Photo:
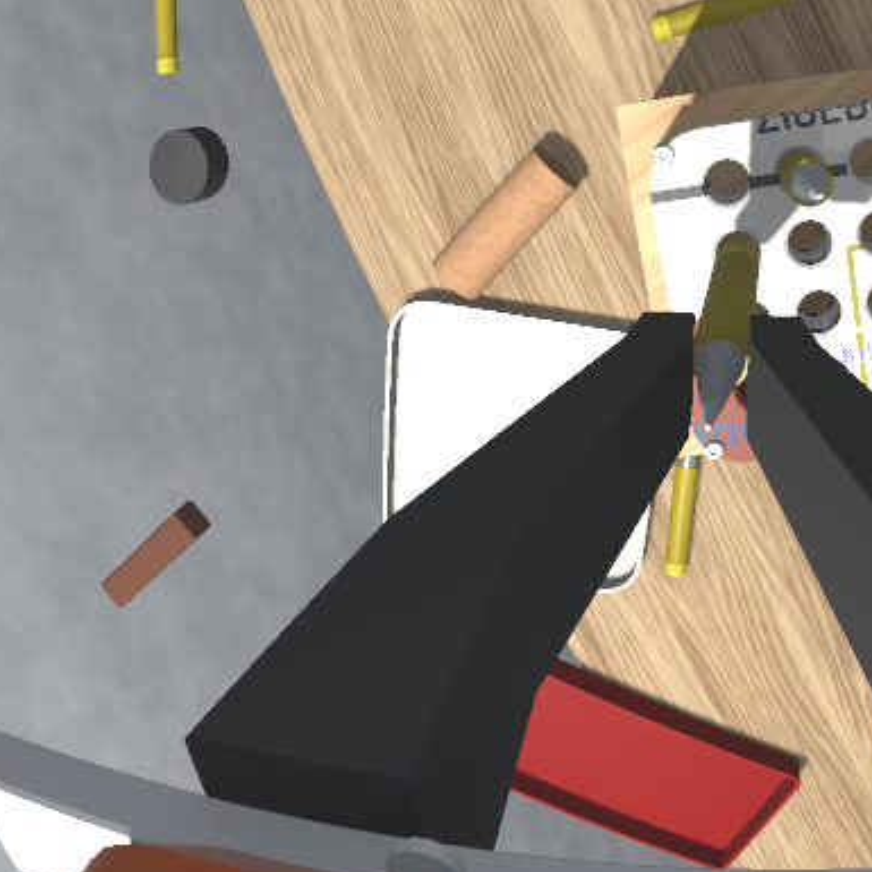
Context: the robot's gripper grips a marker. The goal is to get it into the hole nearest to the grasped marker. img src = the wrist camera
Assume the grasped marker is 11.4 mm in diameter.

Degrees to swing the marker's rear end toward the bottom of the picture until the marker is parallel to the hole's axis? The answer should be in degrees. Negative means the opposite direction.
-7
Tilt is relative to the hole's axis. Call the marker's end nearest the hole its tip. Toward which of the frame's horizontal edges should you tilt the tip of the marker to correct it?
Toward the bottom edge
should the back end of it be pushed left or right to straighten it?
right
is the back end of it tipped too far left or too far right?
left
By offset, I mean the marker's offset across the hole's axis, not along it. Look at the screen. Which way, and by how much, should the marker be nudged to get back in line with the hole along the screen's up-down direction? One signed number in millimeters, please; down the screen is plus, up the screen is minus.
+0.9 mm
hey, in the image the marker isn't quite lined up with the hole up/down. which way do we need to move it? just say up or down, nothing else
down
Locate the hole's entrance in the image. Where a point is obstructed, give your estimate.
(738, 253)
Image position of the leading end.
(737, 262)
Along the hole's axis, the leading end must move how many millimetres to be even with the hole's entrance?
Can't tell exactly from nearly end-on: about 4 to 29 mm. A look from the side would help.
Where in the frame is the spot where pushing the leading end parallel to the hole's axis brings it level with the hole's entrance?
(736, 250)
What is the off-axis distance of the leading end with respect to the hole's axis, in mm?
1.0 mm
